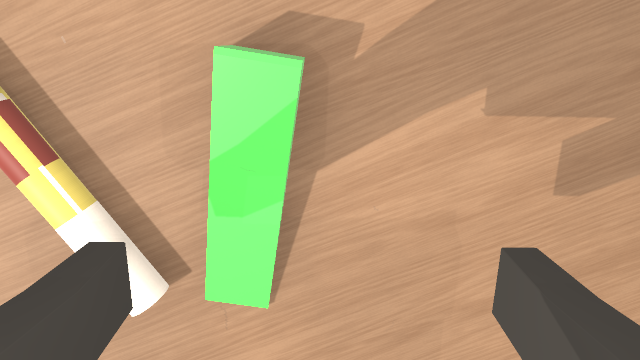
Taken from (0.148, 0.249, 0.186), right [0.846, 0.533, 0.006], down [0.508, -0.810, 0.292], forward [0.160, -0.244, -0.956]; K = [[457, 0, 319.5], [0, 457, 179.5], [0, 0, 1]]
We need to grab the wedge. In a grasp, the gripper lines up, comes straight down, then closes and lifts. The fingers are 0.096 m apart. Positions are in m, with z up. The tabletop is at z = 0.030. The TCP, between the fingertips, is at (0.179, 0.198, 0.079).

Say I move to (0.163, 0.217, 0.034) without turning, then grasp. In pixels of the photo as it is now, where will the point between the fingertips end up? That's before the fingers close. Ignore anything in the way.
(302, 147)

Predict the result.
It's held firmly, and lifts cleanly.

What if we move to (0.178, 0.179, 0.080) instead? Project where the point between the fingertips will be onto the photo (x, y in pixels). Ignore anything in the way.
(270, 332)

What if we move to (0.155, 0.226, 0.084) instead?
(285, 148)

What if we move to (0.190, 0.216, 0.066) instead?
(379, 228)

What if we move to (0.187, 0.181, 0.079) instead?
(302, 339)

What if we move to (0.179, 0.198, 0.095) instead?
(313, 312)

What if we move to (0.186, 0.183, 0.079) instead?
(304, 332)
